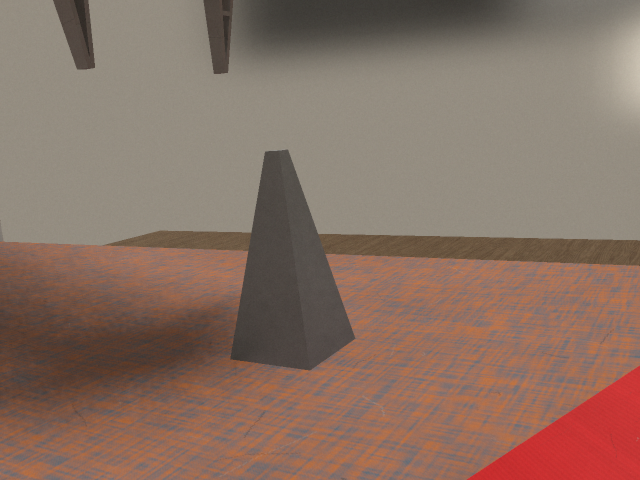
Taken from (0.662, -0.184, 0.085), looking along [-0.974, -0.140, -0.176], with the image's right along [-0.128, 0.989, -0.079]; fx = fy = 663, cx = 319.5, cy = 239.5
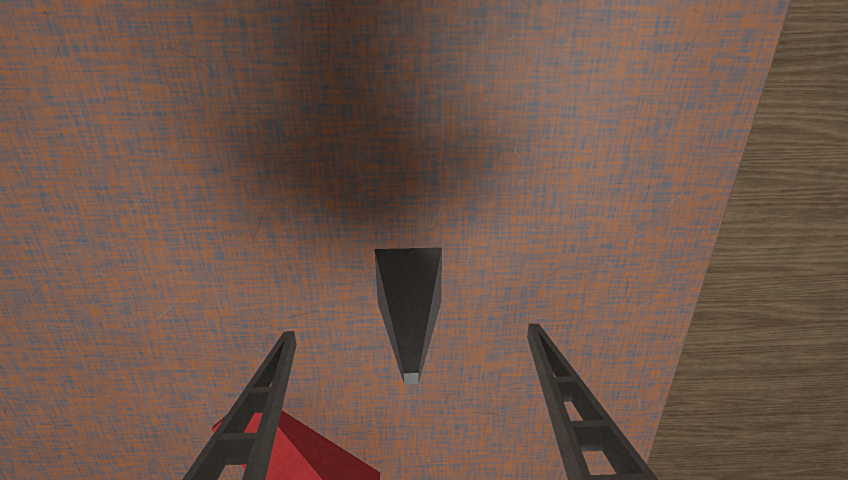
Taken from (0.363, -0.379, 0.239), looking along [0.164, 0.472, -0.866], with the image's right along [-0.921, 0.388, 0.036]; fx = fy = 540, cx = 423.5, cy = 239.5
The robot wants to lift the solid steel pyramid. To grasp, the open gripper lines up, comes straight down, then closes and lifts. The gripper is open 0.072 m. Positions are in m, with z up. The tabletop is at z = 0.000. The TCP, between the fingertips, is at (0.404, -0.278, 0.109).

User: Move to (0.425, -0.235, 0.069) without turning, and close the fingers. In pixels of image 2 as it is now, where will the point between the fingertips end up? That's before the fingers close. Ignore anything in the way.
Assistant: (404, 361)

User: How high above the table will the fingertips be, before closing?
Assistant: 0.069 m

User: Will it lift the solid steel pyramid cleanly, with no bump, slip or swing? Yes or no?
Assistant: Yes
